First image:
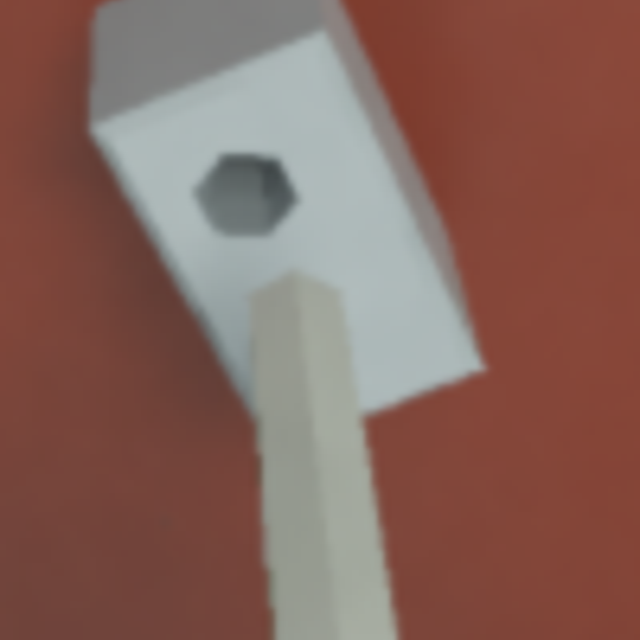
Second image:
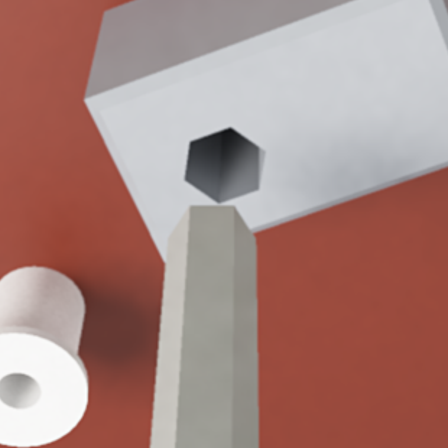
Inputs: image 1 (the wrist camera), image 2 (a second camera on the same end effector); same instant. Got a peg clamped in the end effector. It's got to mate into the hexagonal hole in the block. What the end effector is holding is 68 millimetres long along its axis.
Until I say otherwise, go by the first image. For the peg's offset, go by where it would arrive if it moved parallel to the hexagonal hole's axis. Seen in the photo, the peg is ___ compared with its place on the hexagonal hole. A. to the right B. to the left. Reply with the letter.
A

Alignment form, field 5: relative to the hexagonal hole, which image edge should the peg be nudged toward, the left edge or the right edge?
Left edge

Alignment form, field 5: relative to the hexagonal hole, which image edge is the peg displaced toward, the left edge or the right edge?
Right edge

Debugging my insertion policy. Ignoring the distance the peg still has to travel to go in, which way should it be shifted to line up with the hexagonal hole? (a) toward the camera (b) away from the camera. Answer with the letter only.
b

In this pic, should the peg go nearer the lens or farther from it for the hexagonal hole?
Farther

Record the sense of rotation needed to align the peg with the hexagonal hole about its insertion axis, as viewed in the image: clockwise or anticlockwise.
anticlockwise

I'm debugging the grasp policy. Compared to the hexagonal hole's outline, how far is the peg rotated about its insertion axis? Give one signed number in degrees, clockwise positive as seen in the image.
23°

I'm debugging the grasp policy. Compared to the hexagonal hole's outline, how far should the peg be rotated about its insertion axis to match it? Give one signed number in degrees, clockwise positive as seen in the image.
-23°
